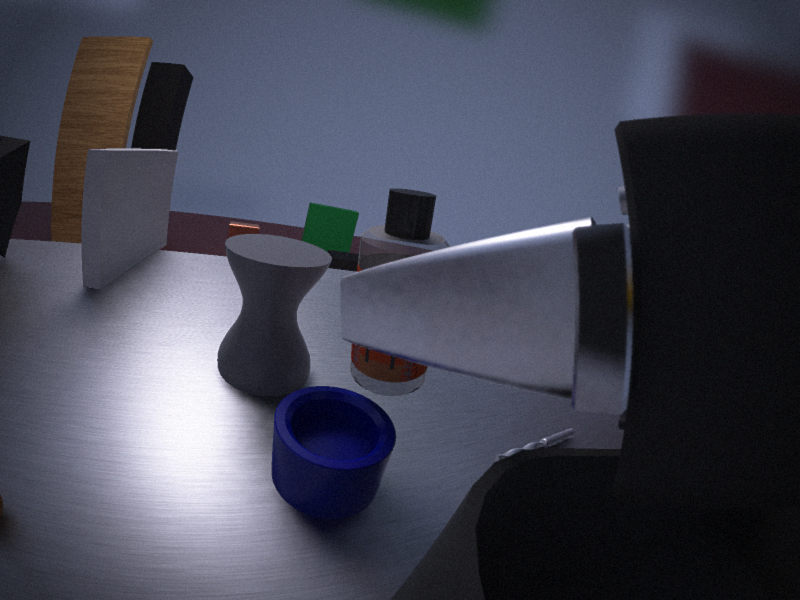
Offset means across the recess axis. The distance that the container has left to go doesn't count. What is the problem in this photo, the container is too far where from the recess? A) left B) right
B

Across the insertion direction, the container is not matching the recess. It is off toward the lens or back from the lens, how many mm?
Back from the lens, 19.6 mm.

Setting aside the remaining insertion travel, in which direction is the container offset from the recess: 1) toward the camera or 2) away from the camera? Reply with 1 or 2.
2

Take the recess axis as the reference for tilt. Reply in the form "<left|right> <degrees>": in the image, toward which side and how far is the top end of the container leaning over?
left 8

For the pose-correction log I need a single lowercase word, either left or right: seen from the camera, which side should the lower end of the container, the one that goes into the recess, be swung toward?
left

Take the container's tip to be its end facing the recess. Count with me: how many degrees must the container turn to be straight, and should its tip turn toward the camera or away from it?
6 degrees, toward the camera.
